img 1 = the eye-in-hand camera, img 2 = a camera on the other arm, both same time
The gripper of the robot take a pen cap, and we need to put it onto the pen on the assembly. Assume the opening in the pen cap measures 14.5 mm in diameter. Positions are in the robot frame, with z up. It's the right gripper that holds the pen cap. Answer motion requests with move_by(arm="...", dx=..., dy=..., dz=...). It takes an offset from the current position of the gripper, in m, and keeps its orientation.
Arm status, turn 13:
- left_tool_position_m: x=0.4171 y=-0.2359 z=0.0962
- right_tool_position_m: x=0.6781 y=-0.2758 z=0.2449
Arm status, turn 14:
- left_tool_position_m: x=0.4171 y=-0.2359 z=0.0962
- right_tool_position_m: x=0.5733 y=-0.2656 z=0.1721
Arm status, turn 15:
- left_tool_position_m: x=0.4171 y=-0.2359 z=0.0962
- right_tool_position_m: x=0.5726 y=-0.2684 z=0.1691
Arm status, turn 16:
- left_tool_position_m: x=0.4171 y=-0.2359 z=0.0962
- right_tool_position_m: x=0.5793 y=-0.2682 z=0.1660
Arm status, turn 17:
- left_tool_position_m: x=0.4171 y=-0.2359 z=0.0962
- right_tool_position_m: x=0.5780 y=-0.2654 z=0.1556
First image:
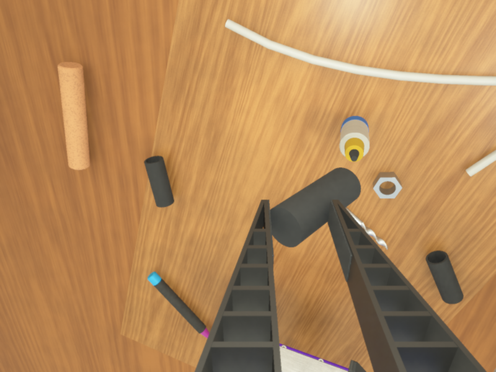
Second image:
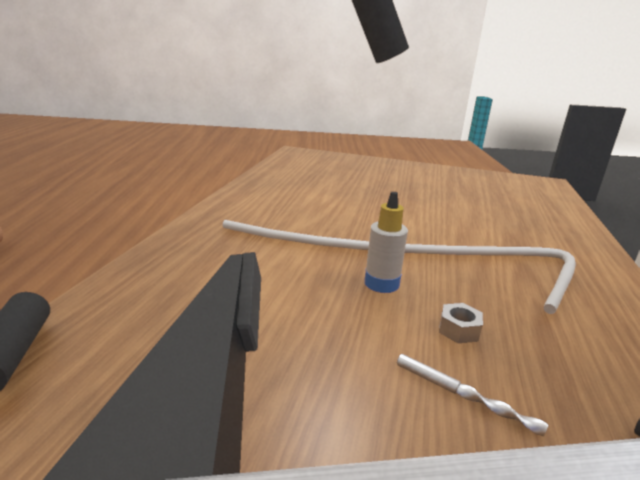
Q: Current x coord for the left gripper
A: 0.4171 m
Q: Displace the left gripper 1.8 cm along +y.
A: move_by(arm="left", dx=0.0000, dy=0.0180, dz=0.0000)
